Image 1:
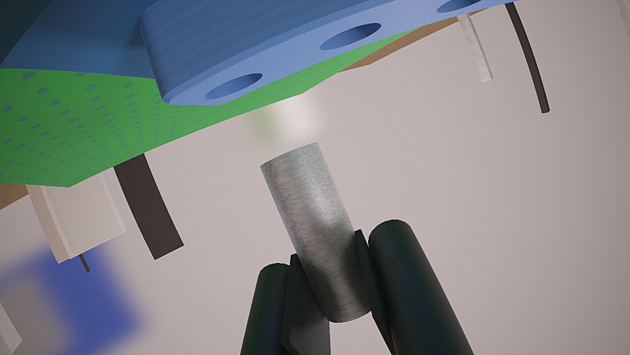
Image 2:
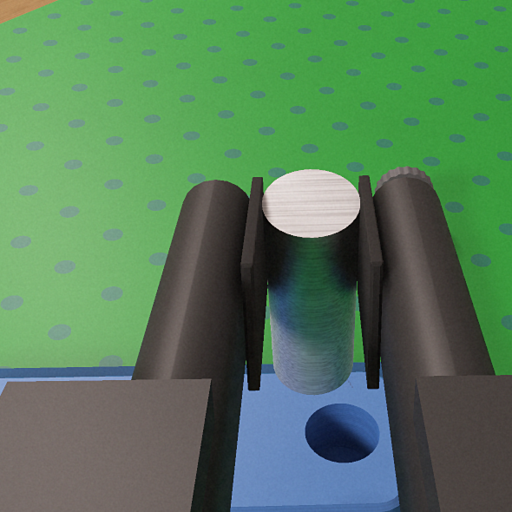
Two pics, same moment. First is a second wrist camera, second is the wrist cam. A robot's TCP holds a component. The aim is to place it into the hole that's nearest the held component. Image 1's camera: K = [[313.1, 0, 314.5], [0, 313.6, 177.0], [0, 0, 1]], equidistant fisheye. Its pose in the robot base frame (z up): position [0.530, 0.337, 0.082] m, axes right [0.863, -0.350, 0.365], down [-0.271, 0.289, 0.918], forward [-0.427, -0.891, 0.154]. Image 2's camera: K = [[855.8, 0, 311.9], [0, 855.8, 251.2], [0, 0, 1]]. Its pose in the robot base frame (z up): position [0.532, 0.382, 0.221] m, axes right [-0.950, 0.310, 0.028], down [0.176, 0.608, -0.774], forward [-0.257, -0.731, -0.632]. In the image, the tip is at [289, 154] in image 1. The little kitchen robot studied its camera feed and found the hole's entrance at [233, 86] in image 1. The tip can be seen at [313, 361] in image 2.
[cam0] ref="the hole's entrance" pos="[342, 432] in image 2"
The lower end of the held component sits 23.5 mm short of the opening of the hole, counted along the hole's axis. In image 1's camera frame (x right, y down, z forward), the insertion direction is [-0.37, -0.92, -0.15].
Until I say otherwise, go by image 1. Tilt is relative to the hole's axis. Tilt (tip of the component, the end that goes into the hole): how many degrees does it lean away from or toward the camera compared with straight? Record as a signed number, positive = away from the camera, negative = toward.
8.0°

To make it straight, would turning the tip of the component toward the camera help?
Yes

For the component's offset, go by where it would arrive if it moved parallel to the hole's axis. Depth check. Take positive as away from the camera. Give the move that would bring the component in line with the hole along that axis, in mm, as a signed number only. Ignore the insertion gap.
+1.5

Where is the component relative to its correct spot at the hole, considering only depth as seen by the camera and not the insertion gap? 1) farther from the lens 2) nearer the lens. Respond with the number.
2

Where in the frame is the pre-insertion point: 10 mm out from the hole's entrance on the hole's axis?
[246, 119]

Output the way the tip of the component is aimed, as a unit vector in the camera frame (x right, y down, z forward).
[-0.39, -0.92, -0.02]

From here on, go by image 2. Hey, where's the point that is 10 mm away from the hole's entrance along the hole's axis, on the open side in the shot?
[344, 403]

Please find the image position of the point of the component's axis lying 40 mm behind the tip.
[311, 231]

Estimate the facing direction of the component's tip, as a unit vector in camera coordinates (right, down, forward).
[0.01, 0.68, 0.73]

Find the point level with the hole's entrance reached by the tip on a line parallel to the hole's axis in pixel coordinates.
[310, 431]

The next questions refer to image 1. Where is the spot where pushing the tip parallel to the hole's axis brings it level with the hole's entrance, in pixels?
[257, 75]

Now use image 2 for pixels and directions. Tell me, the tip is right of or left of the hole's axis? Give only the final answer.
Left

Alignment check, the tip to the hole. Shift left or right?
Right
